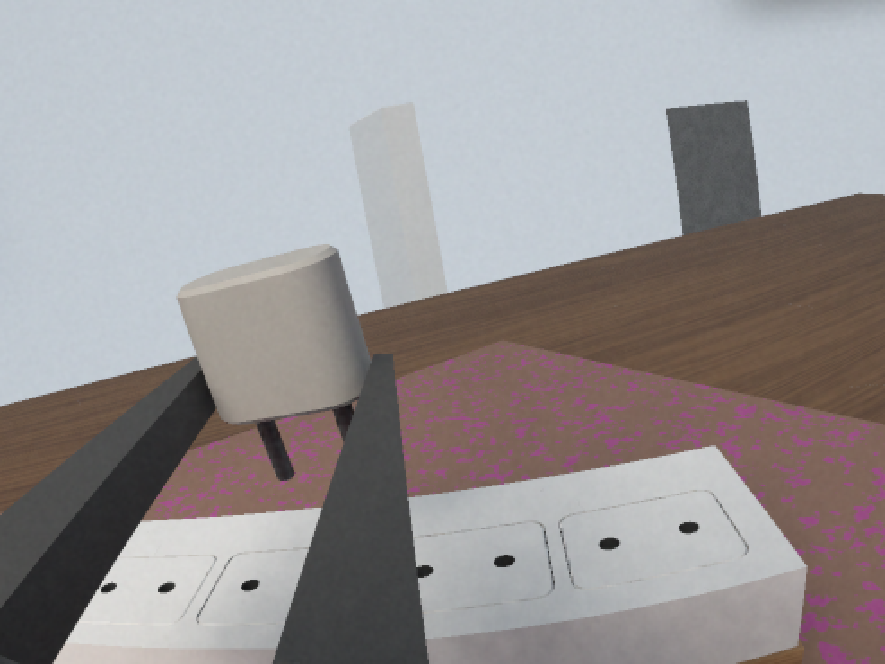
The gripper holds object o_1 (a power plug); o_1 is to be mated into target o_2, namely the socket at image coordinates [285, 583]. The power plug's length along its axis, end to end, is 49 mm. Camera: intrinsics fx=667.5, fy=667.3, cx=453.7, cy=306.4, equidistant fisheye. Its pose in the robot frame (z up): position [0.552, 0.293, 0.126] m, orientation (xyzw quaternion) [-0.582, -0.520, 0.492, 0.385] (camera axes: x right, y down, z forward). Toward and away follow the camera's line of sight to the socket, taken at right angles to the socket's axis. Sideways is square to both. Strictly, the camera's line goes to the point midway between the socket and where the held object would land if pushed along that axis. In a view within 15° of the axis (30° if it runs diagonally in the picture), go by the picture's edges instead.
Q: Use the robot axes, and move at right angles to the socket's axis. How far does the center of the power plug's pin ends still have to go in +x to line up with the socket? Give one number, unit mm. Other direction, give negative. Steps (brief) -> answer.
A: Move right ≈ -16.5 mm, along [-0.37, 0.93, 0.00]
Move away from the camera ≈ 0.7 mm, along [-0.93, -0.37, 0.00]
x: -16.5 × -0.37 + 0.7 × -0.93 = 5.5 mm
Answer: 5.5
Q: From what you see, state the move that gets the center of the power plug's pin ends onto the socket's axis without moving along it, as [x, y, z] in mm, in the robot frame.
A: [5.4, -15.5, 0.0]
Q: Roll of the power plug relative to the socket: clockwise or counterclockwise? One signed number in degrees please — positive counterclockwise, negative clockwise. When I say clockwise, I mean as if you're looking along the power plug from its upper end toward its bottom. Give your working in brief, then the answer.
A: Across its bottom, its midline runs from (279,478) to (371,465)
Matched to the socket, that would run from (277,480) to (372,463)
So it's rolled about 5° clockwise
Answer: -5
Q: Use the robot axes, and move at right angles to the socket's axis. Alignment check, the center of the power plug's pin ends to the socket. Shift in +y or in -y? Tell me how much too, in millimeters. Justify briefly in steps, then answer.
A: Move right ≈ -16.5 mm, along [-0.37, 0.93, 0.00]
Move away from the camera ≈ 0.7 mm, along [-0.93, -0.37, 0.00]
y: -16.5 × 0.93 + 0.7 × -0.37 = -15.6 mm
Answer: -y, 15.6 mm
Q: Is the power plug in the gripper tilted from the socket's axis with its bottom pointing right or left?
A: right
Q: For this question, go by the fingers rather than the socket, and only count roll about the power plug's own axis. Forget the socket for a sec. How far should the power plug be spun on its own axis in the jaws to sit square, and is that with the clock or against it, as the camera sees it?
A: 5 degrees against the clock
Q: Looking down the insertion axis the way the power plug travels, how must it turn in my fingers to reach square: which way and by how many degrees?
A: Counterclockwise, 5 degrees
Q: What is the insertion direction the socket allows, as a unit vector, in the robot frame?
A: [0.00, 0.00, -1.00]
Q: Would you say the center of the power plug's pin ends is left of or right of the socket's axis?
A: right
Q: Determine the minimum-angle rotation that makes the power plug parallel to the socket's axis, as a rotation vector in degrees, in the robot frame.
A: [-4, -3, 0]
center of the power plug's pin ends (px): (323,472)
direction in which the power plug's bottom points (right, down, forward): [0.24, 0.93, 0.27]
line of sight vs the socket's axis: 58°
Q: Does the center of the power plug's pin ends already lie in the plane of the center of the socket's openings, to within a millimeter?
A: no
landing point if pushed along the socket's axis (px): (350,566)
